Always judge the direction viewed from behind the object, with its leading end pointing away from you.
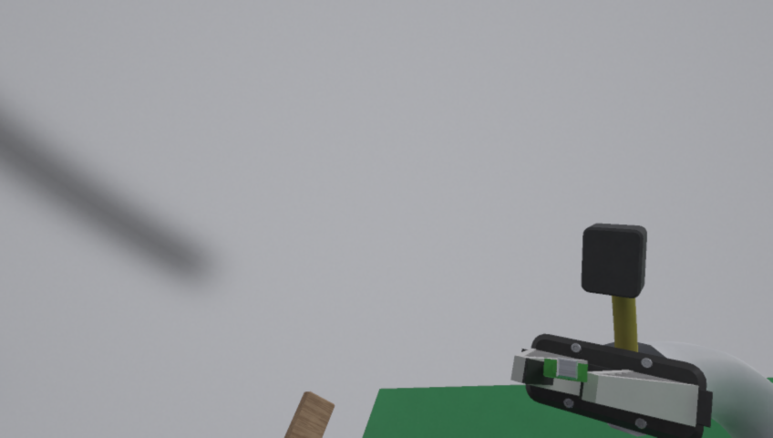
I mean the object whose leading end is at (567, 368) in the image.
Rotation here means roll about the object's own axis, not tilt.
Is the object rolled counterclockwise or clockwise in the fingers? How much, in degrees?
5 degrees clockwise
